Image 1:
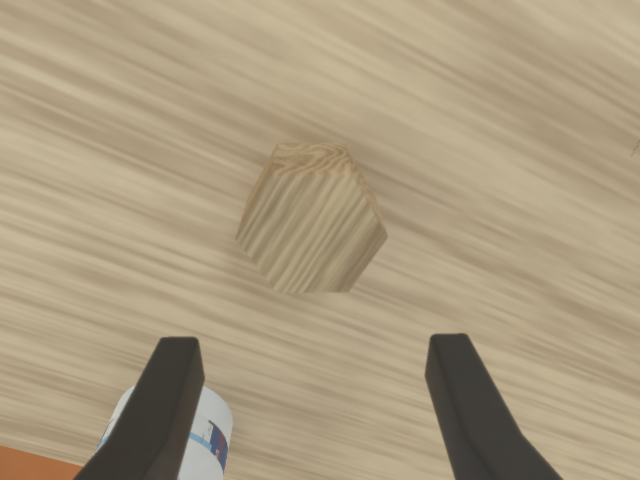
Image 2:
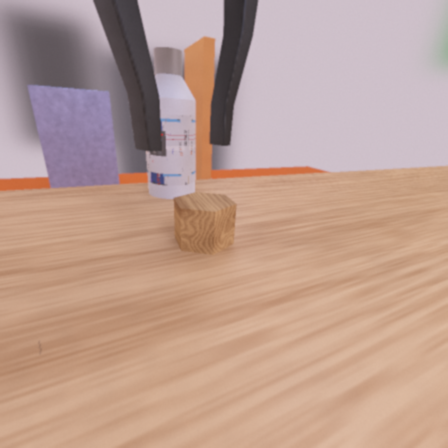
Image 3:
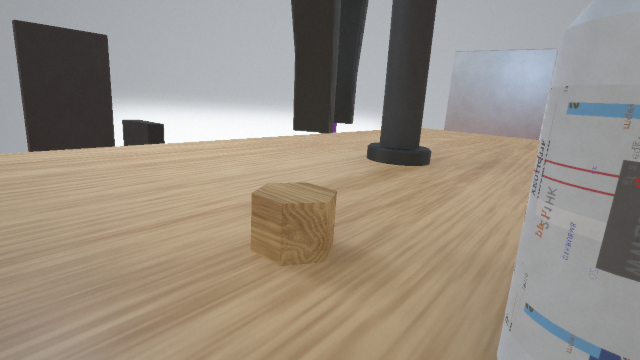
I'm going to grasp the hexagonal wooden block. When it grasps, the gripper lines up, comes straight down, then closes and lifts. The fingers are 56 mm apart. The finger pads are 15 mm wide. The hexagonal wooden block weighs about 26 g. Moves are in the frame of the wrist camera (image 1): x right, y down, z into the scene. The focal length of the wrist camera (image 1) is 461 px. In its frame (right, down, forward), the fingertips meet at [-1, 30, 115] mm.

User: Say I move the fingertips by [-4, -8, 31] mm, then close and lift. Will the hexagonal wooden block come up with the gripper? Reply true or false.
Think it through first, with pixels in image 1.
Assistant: Open fingertips: [214, 309] and [391, 307]
Their height above the table: 36 mm
Way in: clear.
Between the pads: nothing. They close 4 mm short of it.
Answer: false
